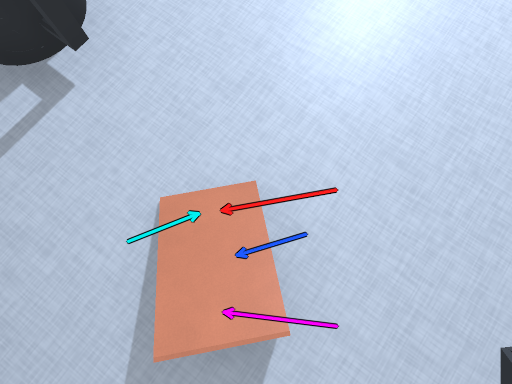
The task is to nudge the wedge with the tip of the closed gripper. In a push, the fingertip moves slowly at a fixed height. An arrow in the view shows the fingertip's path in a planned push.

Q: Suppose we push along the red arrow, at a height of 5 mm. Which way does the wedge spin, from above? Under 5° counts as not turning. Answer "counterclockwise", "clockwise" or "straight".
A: counterclockwise
